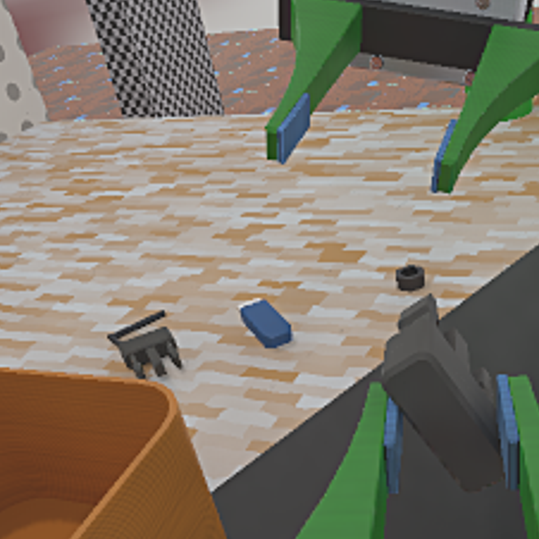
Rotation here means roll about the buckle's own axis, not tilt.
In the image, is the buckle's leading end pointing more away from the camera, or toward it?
away
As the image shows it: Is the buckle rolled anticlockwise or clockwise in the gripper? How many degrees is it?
31.1° anticlockwise
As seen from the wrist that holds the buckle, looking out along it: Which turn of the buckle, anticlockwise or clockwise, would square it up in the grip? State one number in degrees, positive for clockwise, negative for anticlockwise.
31.1
